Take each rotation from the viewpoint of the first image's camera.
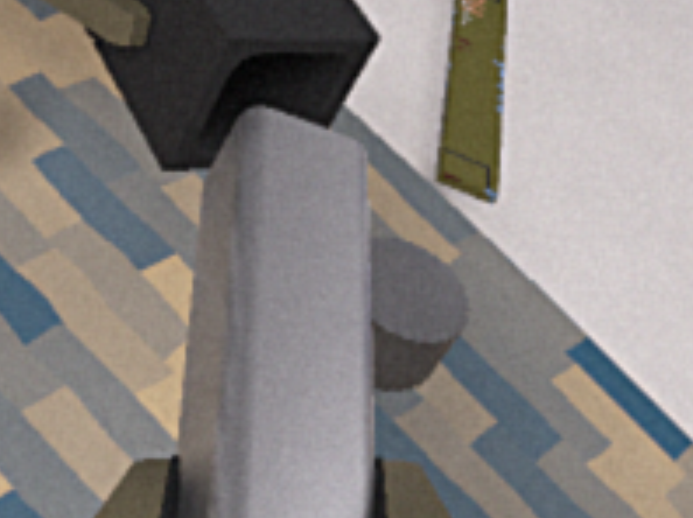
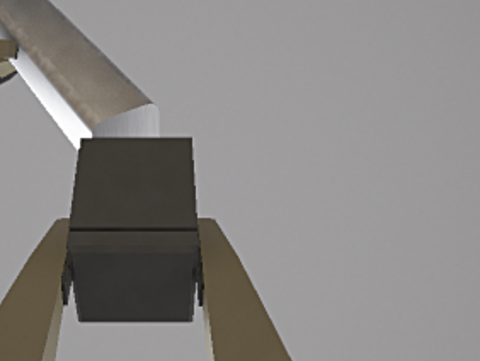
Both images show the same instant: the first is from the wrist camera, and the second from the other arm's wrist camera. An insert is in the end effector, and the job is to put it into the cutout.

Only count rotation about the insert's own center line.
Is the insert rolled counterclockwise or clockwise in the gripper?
Clockwise
